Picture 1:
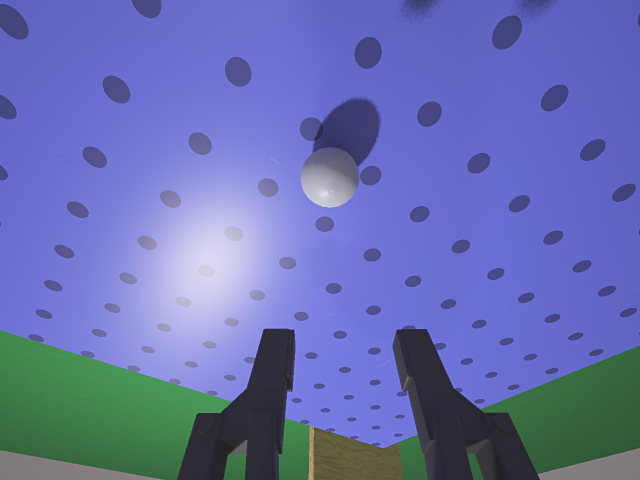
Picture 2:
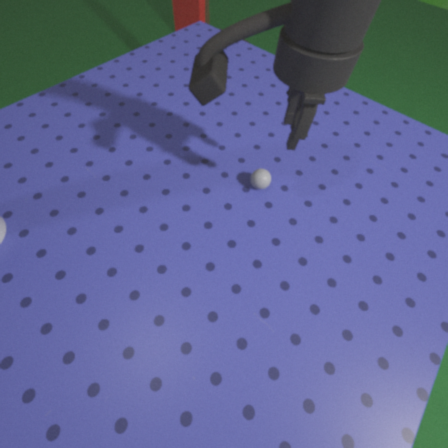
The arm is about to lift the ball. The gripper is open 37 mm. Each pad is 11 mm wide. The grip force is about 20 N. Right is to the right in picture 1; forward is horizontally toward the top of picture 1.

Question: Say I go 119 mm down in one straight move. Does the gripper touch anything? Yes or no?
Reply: Yes
